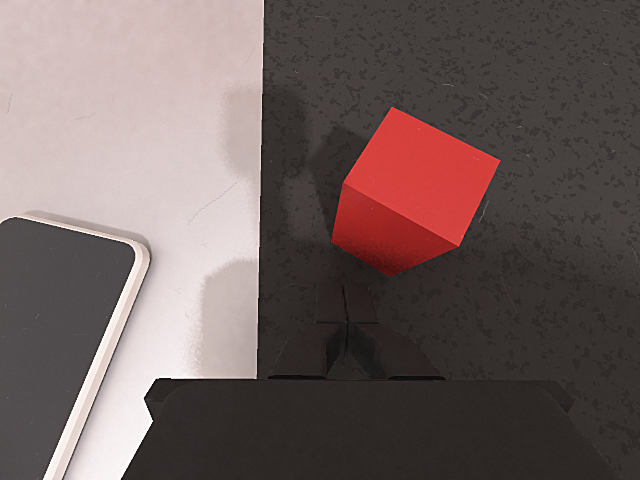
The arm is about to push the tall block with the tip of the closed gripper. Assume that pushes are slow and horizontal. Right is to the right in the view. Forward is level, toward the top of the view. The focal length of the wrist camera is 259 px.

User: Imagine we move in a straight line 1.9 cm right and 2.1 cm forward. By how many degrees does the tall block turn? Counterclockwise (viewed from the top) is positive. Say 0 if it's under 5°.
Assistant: 31
